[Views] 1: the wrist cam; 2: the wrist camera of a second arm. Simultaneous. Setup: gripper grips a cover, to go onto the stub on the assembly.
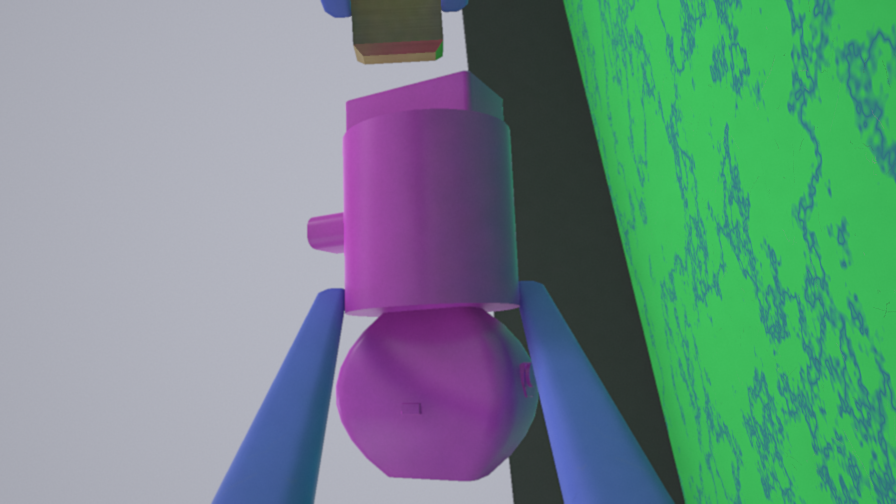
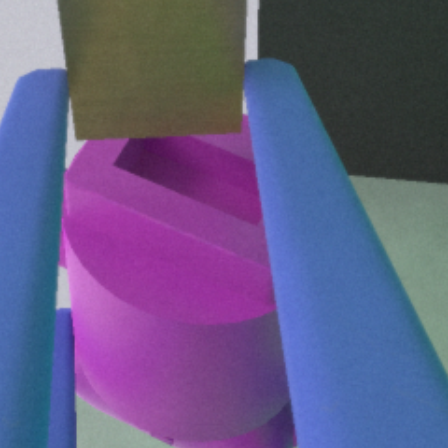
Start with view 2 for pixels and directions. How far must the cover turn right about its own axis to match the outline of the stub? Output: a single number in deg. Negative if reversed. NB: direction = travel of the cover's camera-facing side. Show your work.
Across its leading end, its midline runs from (94, 126) to (307, 214)
Matched to the stub, that would run from (80, 173) to (315, 166)
So it's rolled about 29° left
=> 29
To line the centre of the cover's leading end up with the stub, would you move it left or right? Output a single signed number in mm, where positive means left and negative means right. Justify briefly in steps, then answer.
Leading end at (198, 169), stub at (157, 118)
Gap along the axis ≈ 10.9 mm
Pushed straight on, it lands at (197, 122)
Its miss has a component of 39.9 px right
Scale that way ≈ 7.82 px/mm
Offset = 39.9 / 7.82 = 5.1 mm
=> 5.1
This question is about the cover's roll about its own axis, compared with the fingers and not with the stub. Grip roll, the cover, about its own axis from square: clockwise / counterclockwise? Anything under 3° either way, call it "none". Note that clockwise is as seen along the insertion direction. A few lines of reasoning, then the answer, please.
Across its leading end, its midline runs from (94, 126) to (307, 214)
Square in the fingers, that would run from (80, 173) to (315, 166)
So it's rolled about 29° counterclockwise
=> counterclockwise
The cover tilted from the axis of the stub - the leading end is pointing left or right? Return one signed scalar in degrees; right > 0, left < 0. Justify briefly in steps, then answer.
Leading end at (198, 169)
50 mm back along its center line: (189, 338)
If it were straight, that would be at (198, 338)
The difference has a component of 8.7 px left
At about 6.04 px/mm, that's 8.7 / 6.04 = 1.4 mm
Its tail end leans asin(1.4 / 50) = 2° that way, so its leading end points right
=> 2
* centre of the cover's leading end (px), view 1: (424, 100)
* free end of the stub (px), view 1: (399, 58)
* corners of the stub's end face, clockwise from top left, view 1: (363, 56), (435, 52), (435, 60), (365, 64)
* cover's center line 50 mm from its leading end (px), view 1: (432, 317)
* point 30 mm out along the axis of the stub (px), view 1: (407, 182)
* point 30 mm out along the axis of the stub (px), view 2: (163, 239)
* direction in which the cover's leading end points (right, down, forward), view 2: [0.01, -0.65, -0.76]
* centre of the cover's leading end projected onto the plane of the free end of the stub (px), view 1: (421, 55)
